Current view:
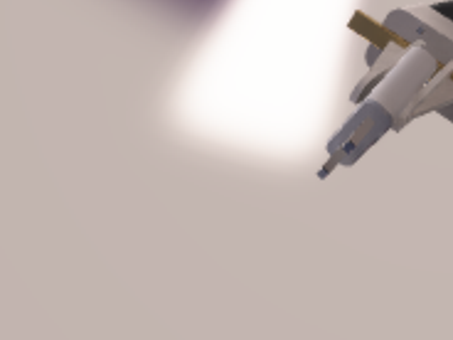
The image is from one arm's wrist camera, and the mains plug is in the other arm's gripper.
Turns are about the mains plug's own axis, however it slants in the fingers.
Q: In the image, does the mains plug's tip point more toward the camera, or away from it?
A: toward

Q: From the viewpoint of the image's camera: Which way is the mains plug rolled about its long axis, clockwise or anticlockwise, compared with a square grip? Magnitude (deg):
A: clockwise, 12.3°
